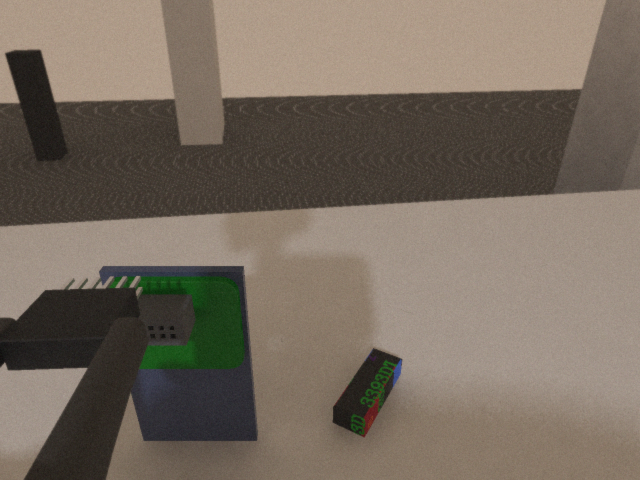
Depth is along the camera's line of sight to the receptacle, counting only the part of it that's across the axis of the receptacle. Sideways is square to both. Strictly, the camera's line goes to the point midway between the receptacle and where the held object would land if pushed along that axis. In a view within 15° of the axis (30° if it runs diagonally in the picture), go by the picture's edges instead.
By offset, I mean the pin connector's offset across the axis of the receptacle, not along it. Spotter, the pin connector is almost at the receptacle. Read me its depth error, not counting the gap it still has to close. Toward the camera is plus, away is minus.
+29 mm
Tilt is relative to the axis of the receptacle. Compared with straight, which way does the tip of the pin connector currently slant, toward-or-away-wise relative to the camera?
Away from the camera
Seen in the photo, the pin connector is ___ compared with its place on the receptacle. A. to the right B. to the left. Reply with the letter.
B
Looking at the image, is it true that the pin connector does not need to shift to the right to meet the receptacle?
No
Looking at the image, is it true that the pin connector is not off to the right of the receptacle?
Yes
